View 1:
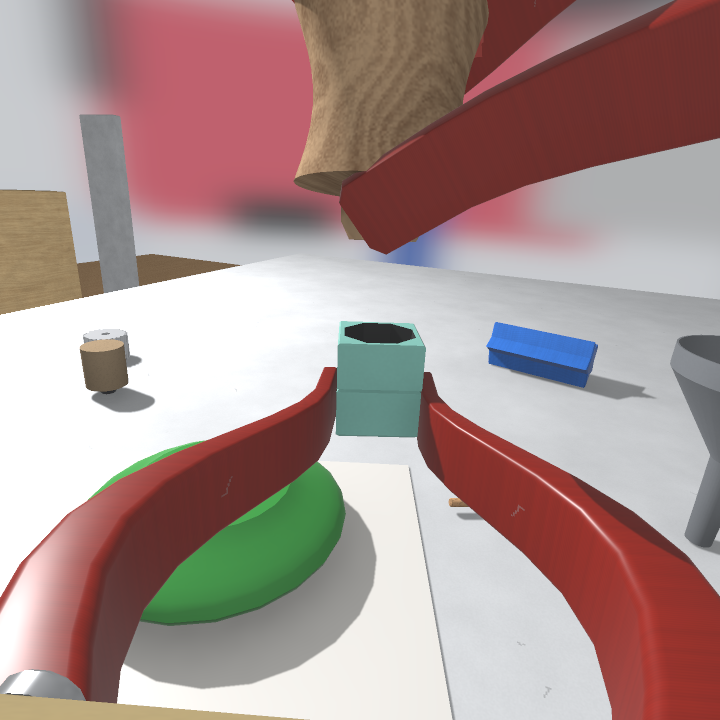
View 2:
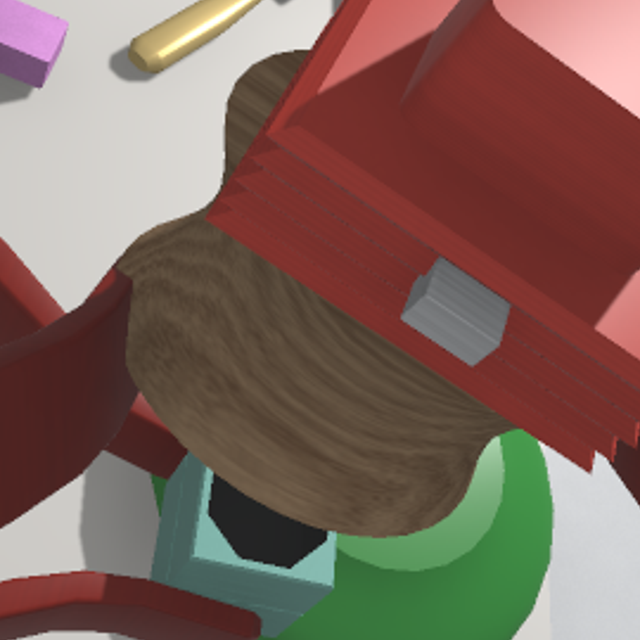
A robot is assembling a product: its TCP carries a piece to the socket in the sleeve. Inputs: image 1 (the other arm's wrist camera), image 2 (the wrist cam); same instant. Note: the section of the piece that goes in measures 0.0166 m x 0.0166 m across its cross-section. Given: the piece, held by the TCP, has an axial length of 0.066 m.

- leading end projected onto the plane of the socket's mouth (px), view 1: [377, 344]
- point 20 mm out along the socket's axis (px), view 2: [326, 441]
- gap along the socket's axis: 22.9 mm
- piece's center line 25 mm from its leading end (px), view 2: [368, 305]
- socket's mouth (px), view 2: [270, 502]
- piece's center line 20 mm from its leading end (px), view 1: [387, 137]
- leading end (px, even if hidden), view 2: [264, 405]
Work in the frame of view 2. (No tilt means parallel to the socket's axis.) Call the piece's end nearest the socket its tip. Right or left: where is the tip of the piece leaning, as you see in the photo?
left
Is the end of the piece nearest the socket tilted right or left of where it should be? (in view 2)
left
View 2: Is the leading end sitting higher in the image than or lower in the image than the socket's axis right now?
higher
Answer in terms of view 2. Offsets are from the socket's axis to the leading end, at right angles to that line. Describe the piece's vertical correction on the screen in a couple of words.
Move it down
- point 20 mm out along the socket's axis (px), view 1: [384, 249]
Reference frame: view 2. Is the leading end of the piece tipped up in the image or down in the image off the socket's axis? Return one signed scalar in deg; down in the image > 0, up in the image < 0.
0
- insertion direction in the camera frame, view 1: [-0.04, 0.94, 0.34]
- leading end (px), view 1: [382, 240]
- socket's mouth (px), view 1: [379, 332]
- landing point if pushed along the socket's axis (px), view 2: [207, 480]
